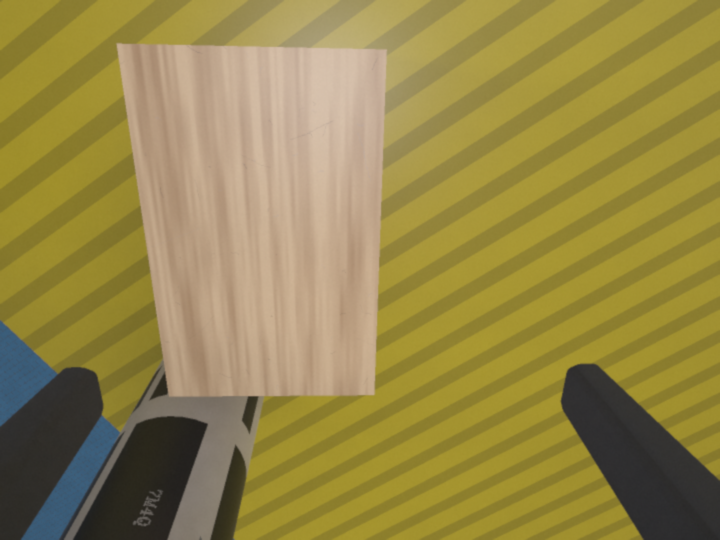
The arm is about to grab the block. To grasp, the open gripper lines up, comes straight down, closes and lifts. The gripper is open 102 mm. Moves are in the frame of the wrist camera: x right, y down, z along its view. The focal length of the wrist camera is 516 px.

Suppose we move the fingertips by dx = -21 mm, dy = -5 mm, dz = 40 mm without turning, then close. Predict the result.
The fingers miss it, and close on air.
